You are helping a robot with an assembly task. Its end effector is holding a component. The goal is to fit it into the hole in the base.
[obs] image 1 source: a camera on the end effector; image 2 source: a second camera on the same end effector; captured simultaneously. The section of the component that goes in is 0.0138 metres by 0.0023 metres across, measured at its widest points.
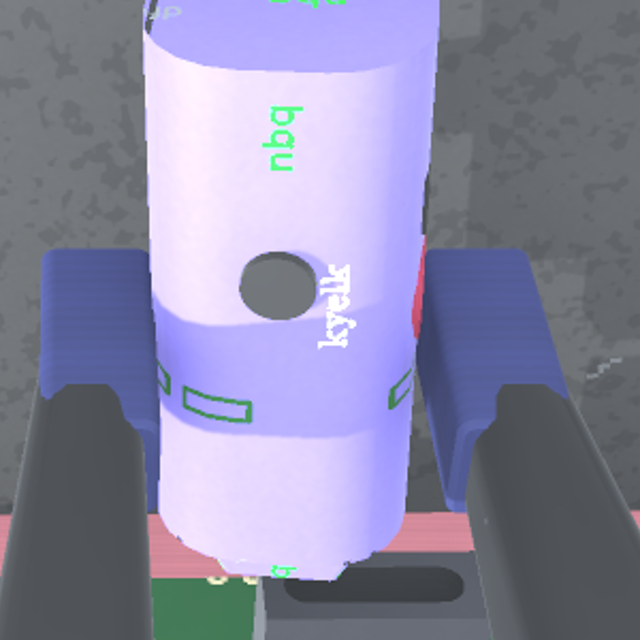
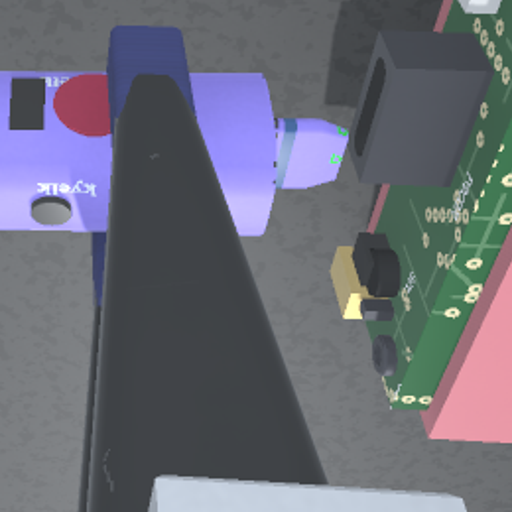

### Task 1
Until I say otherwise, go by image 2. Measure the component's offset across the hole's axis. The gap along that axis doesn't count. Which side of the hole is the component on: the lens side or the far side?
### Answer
the far side
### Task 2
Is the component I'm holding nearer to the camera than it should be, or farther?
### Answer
It's farther than it should be.
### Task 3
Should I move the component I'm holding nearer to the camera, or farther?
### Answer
I should move it nearer.
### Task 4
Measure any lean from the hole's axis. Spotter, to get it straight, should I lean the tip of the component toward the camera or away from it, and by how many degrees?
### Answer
Away from the camera, 2°
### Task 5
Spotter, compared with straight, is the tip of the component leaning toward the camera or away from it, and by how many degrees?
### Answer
Toward the camera, 2°
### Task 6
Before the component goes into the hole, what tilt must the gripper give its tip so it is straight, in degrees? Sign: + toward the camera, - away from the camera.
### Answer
-2°
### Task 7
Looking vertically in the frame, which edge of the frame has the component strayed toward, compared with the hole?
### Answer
The bottom edge
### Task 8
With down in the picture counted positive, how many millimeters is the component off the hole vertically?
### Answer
6.3 mm
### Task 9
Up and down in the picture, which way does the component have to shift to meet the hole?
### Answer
Up
